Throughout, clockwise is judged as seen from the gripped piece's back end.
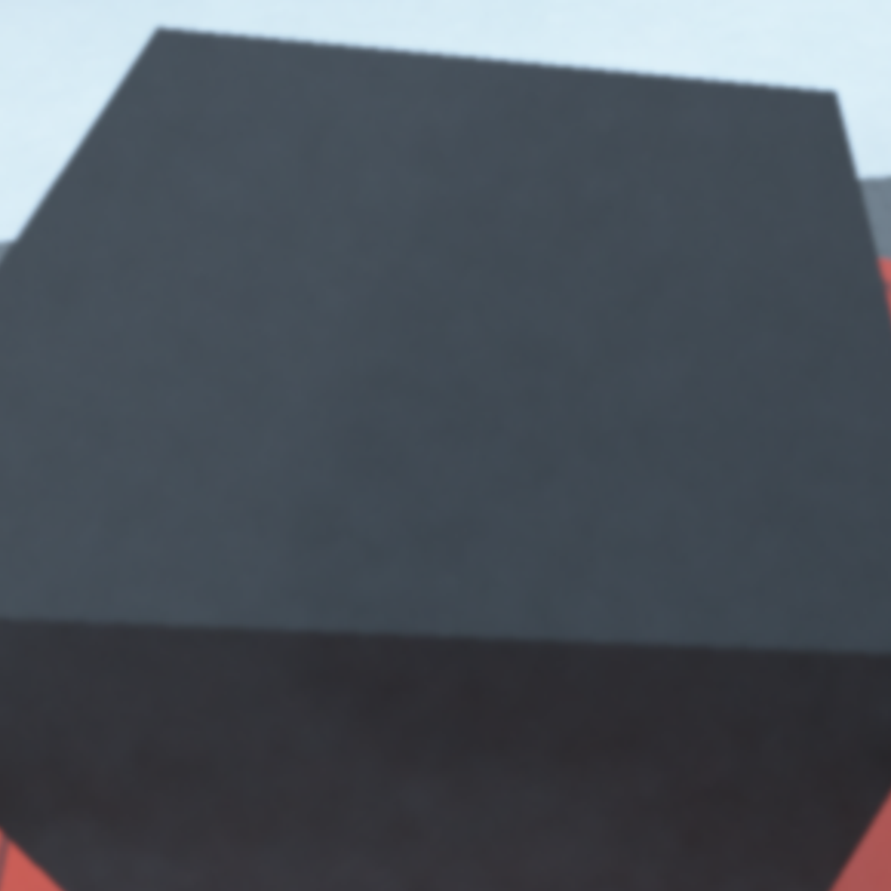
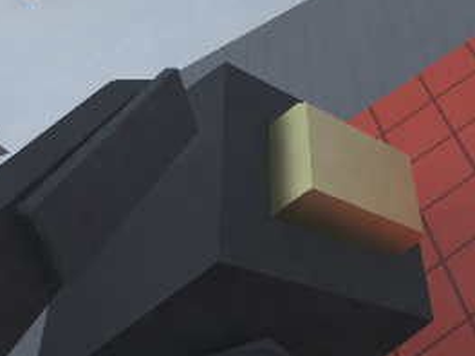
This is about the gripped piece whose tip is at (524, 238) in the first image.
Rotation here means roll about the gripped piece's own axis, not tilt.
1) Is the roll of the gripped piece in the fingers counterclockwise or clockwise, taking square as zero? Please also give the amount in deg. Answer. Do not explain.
7 deg clockwise
